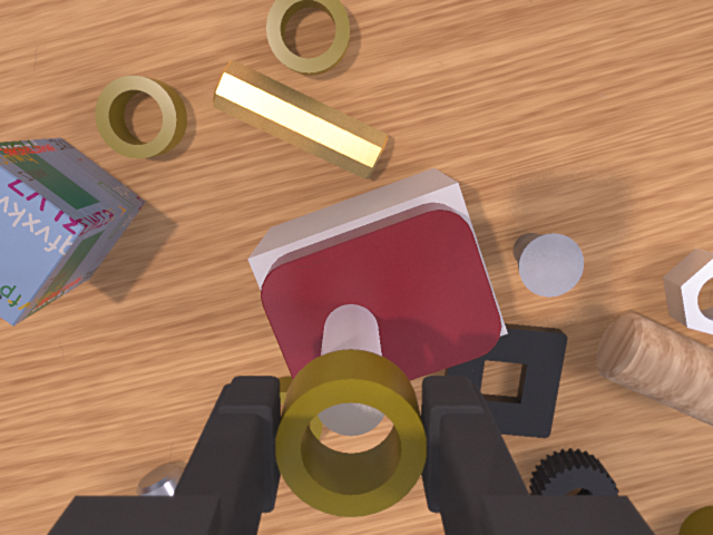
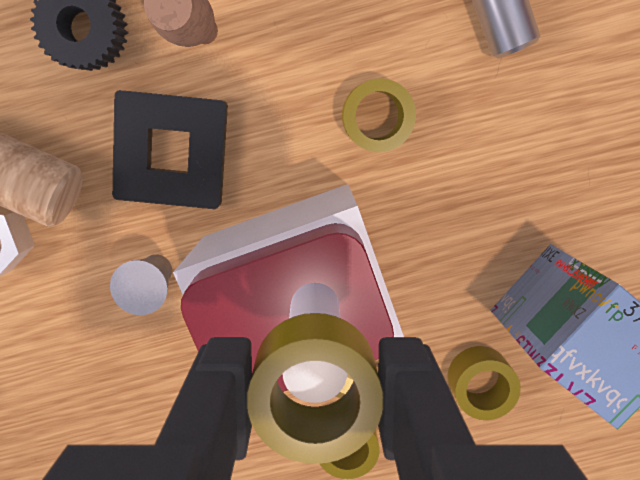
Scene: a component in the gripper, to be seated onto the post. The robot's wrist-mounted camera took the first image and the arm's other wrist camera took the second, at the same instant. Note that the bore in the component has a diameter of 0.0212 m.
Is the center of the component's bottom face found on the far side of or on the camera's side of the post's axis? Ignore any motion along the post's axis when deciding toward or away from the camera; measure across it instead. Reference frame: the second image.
Camera's side
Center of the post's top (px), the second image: (314, 373)
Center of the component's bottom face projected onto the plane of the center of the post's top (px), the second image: (315, 367)
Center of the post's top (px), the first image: (351, 402)
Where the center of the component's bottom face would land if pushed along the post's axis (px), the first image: (351, 409)
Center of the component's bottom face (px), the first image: (351, 412)
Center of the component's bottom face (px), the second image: (315, 369)
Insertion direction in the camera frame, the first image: [0.00, -0.22, 0.97]
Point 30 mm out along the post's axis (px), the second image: (314, 433)
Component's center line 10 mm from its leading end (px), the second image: (315, 387)
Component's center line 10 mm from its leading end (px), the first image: (351, 431)
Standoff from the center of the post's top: 1.5 mm
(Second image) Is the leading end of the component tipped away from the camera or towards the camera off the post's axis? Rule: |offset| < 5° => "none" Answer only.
none
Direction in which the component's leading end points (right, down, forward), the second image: [0.00, -0.22, 0.98]
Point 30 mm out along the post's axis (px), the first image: (351, 468)
